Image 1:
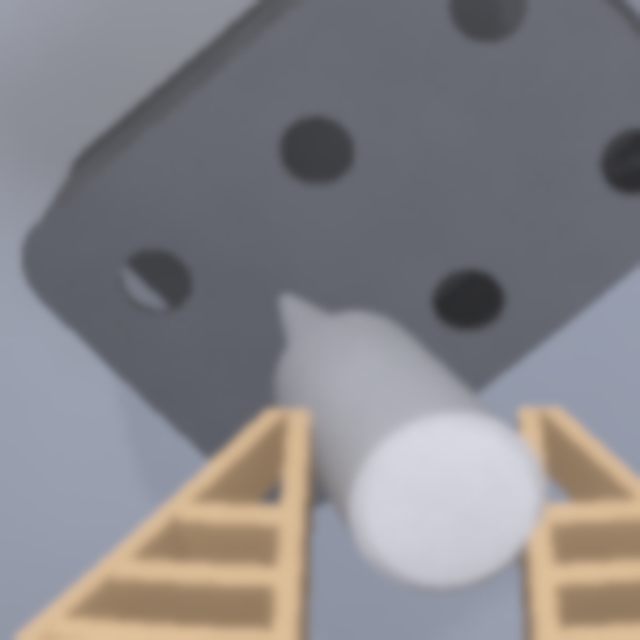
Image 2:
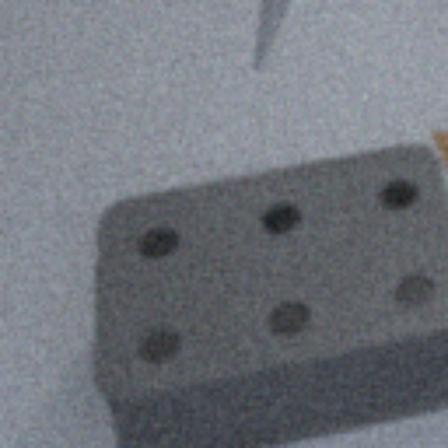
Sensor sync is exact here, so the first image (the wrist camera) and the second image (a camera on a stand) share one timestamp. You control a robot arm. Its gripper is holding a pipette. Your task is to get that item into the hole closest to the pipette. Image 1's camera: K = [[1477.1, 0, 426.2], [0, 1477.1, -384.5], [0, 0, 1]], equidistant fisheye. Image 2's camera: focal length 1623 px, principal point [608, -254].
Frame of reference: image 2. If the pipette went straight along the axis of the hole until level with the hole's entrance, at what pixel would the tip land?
[287, 211]
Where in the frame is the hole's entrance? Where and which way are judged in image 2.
[280, 218]
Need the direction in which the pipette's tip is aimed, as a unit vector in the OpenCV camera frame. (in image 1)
[-0.25, 0.23, 0.94]
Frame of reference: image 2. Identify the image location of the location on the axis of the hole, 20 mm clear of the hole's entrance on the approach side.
[271, 174]
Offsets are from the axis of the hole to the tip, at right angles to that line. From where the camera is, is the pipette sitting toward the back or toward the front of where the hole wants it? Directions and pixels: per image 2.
back
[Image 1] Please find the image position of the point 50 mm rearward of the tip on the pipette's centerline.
[382, 423]
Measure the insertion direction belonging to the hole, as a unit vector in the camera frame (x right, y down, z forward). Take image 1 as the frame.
[-0.01, 0.01, 1.00]
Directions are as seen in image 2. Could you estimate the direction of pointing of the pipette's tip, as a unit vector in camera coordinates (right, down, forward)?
[-0.30, 0.82, 0.49]
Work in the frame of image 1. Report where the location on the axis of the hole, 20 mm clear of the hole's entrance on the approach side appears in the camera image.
[308, 197]
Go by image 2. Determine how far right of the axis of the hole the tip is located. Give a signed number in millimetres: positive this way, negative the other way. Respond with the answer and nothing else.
+2.3
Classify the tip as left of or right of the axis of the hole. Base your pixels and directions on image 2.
right
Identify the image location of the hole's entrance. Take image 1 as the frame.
[316, 151]
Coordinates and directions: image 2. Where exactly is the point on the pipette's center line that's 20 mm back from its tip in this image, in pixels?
[271, 16]
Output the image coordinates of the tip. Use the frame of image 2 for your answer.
[257, 69]
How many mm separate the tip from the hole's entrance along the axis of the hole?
61.8 mm
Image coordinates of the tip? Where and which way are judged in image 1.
[287, 302]
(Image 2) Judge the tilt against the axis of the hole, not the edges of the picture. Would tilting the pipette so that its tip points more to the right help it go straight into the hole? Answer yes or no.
yes
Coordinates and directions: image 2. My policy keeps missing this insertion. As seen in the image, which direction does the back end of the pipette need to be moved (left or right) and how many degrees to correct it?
Left, 19 degrees
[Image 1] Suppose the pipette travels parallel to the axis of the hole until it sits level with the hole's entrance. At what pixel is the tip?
[317, 134]
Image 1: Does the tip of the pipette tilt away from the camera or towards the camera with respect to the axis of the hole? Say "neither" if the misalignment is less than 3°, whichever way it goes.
away
